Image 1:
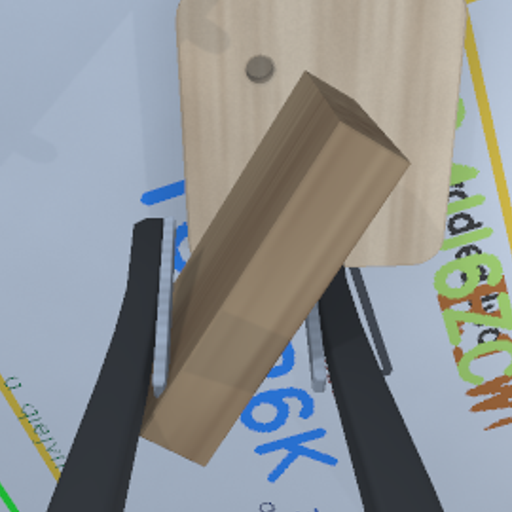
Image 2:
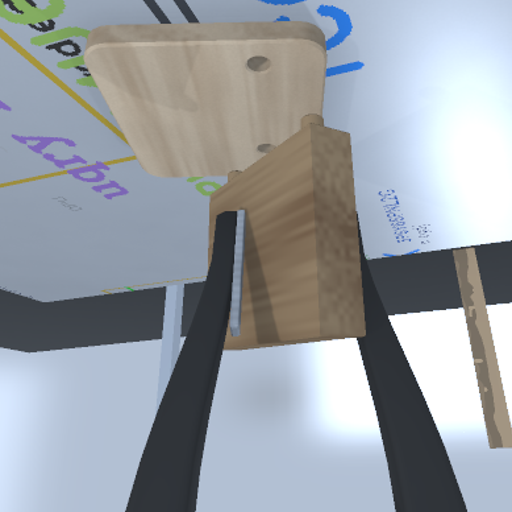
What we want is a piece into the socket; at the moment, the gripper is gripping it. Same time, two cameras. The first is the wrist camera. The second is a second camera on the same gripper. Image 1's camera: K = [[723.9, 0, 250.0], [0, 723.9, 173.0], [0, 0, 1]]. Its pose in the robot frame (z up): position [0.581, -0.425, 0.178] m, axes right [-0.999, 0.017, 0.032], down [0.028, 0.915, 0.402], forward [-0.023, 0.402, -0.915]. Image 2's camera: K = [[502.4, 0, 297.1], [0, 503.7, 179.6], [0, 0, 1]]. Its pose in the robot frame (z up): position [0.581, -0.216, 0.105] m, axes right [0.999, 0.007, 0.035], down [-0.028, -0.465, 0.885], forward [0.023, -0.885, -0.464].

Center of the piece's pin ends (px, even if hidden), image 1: (254, 194)
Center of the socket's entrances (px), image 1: (260, 159)
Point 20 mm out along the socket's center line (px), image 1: (264, 193)
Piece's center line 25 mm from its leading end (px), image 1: (259, 232)
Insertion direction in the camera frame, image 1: [-0.03, -0.40, 0.92]
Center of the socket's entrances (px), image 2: (263, 112)
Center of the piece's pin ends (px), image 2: (270, 149)
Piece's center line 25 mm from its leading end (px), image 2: (271, 226)
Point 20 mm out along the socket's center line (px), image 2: (263, 165)
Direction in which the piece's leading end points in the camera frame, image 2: [-0.03, -0.94, 0.35]
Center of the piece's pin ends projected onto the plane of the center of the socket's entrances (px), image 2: (269, 108)
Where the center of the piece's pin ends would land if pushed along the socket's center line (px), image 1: (252, 168)

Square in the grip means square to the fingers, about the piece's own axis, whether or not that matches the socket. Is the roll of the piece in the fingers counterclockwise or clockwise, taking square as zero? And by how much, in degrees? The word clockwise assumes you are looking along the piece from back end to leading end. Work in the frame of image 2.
32° clockwise

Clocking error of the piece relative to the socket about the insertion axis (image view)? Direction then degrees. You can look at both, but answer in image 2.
CW 32 deg

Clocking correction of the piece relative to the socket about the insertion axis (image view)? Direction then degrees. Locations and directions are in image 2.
CCW 32 deg

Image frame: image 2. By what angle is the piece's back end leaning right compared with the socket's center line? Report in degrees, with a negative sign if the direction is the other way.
0

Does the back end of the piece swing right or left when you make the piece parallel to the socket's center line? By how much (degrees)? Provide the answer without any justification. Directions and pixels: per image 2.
0°

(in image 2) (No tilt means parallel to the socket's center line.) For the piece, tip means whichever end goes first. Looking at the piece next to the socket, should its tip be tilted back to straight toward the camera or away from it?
Its tip should be tilted back away from the camera.

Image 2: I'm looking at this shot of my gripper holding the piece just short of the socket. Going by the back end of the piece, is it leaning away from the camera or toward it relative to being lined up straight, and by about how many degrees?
Away from the camera, 7°

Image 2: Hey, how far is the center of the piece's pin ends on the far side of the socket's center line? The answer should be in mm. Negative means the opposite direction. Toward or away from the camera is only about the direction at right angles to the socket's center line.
-2.3

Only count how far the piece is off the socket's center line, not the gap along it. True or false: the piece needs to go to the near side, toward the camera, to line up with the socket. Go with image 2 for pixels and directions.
False
